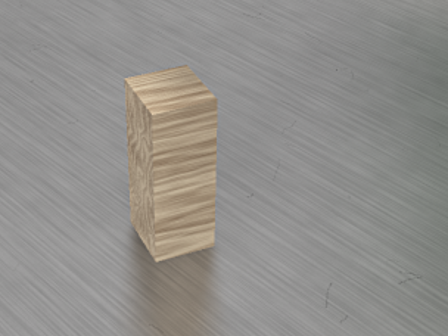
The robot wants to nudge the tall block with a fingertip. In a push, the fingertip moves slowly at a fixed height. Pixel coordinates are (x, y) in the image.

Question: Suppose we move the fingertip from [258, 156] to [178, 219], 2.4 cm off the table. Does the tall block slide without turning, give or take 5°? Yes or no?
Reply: No
